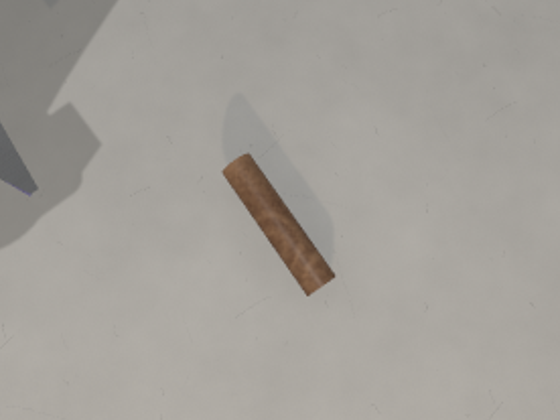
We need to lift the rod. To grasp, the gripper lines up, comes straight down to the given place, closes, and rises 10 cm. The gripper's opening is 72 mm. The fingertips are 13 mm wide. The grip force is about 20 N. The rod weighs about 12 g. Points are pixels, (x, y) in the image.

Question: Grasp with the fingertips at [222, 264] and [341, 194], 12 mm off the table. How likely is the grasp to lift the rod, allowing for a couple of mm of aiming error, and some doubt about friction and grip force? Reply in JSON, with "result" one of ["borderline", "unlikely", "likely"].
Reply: {"result": "borderline"}
